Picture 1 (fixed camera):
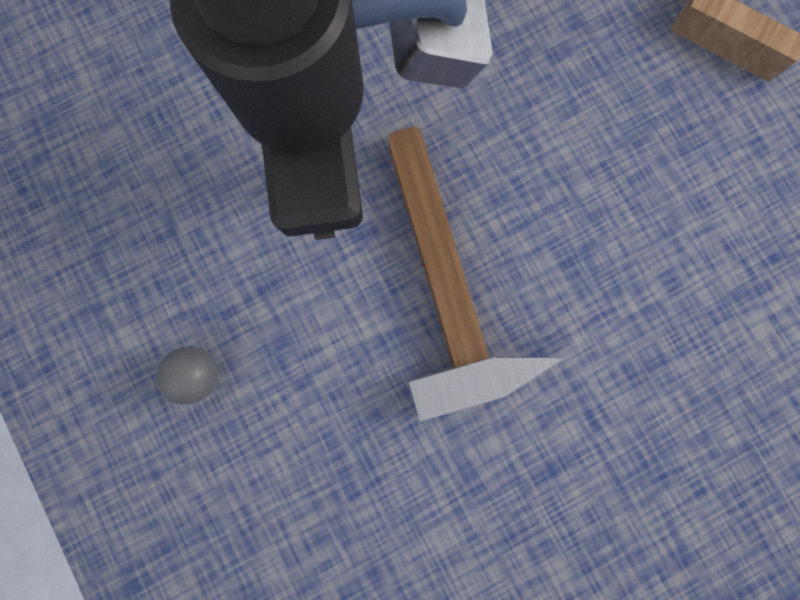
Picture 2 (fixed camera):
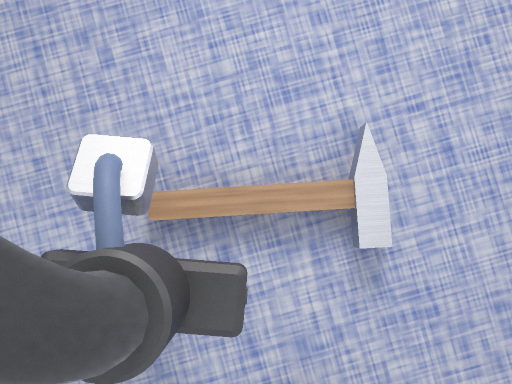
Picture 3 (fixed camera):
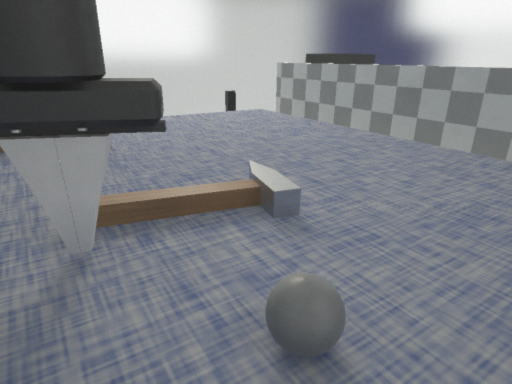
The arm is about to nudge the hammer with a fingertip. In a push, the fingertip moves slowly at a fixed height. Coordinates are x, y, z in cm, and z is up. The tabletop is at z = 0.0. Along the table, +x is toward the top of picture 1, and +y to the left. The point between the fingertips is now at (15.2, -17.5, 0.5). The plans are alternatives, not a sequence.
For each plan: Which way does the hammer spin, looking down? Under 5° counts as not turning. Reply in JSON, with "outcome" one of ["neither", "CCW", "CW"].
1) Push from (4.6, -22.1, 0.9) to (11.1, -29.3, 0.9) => {"outcome": "CW"}
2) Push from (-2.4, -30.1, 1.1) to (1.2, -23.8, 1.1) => {"outcome": "CW"}
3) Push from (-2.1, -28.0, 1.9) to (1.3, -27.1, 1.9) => {"outcome": "neither"}
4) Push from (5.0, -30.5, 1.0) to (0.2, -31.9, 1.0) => {"outcome": "CW"}
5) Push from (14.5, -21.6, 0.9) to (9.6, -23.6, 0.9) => {"outcome": "neither"}
